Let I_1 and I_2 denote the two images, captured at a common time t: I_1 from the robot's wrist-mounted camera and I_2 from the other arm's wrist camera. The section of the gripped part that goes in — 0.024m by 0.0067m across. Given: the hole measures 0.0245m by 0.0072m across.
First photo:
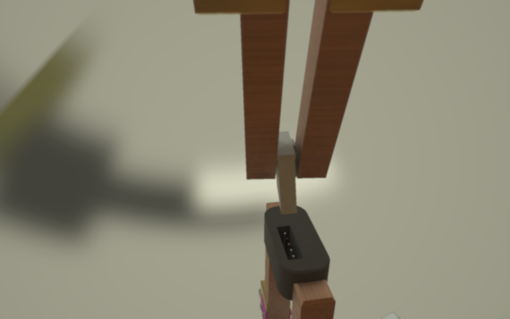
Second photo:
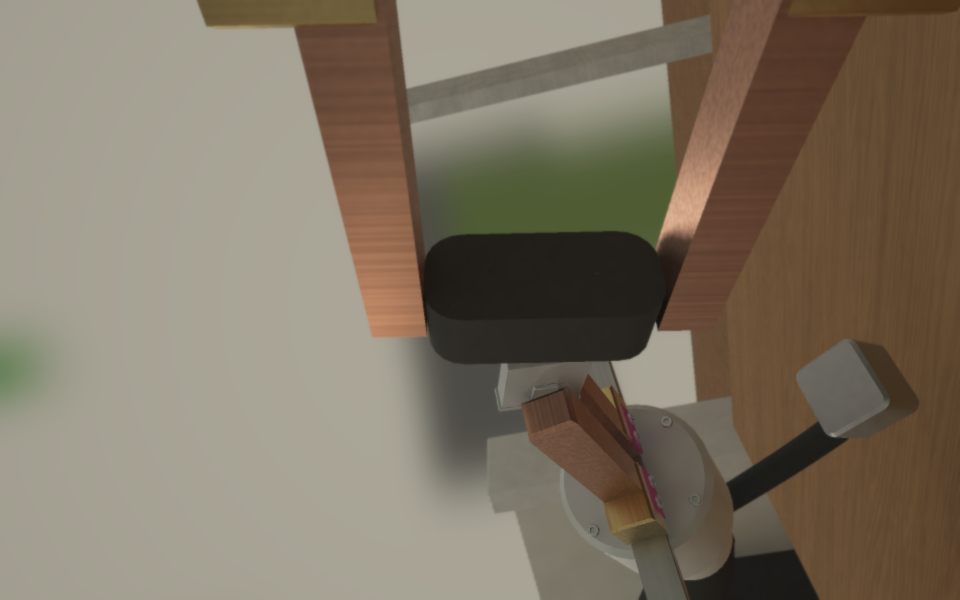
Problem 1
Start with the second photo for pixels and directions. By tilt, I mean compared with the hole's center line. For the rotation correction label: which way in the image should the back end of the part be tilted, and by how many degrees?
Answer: Right, 3°
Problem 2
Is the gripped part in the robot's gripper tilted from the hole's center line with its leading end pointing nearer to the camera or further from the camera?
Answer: Nearer
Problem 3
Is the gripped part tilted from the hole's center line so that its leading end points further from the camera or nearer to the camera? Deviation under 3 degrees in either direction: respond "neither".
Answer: Nearer
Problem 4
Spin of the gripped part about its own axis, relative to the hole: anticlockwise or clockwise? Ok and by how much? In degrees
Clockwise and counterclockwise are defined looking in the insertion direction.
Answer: Clockwise, 8 degrees
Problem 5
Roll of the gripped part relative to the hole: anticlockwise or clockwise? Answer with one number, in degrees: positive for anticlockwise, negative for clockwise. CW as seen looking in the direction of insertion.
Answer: -8
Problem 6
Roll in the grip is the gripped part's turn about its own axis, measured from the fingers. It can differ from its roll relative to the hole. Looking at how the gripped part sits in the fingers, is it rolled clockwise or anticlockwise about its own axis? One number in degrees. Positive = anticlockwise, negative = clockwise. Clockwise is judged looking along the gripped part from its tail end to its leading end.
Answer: 0
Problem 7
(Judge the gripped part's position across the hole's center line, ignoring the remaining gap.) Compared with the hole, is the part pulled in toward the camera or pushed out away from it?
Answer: Pushed out
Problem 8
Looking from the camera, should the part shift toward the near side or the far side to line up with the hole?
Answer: Near side
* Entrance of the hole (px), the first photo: [289, 241]
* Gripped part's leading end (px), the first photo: [286, 199]
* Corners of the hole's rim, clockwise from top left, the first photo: [276, 226], [290, 225], [303, 258], [288, 260]
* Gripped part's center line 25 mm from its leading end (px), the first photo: [283, 148]
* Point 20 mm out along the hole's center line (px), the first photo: [291, 207]
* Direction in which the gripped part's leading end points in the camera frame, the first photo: [0.09, 0.90, 0.43]
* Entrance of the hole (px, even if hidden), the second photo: [559, 307]
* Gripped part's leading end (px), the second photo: [548, 353]
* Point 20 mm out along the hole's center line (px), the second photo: [552, 351]
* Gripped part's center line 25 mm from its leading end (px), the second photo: [538, 391]
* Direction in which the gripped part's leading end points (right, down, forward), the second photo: [0.04, -0.53, -0.85]
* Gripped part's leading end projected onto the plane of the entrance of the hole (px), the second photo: [556, 299]
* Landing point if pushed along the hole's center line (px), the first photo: [284, 241]
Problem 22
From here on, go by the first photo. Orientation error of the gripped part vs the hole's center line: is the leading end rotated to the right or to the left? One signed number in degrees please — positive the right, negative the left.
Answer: 5
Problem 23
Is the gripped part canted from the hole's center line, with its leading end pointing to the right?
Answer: Yes
